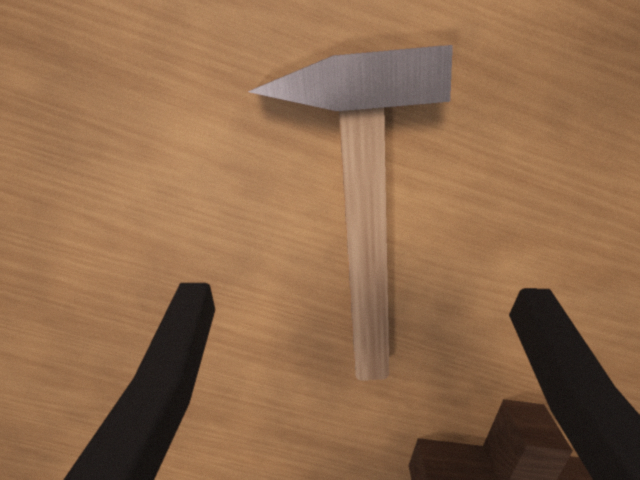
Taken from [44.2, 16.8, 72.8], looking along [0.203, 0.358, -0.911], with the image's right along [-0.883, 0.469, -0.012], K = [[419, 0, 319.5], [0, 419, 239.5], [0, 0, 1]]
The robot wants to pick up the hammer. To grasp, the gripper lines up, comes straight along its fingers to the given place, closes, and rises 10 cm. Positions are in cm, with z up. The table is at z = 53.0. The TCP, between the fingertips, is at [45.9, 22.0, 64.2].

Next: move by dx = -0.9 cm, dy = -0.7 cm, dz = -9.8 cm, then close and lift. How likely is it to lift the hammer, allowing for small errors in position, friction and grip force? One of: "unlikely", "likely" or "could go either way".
could go either way

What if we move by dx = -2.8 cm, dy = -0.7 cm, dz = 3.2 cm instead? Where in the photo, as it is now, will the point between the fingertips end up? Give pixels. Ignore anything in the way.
[528, 308]

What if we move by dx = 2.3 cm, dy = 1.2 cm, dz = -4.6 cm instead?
[308, 282]
